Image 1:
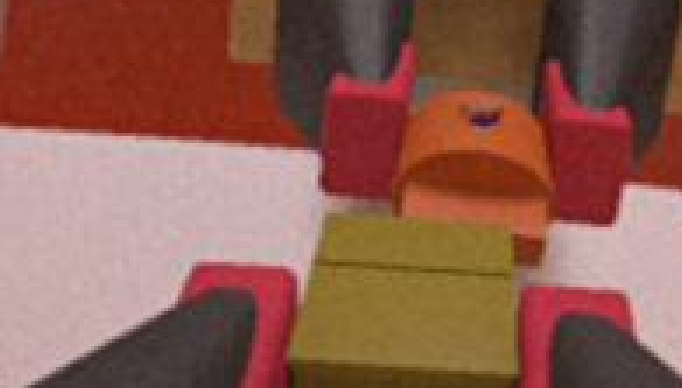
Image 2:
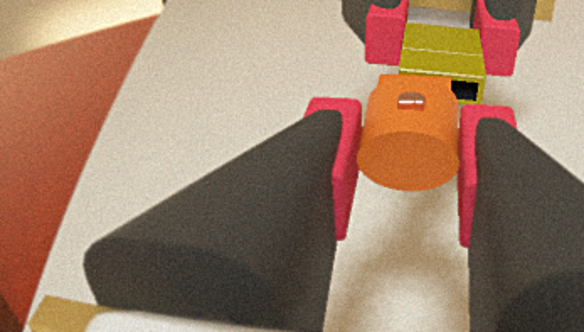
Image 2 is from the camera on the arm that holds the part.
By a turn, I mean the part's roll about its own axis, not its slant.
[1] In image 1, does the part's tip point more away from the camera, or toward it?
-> toward
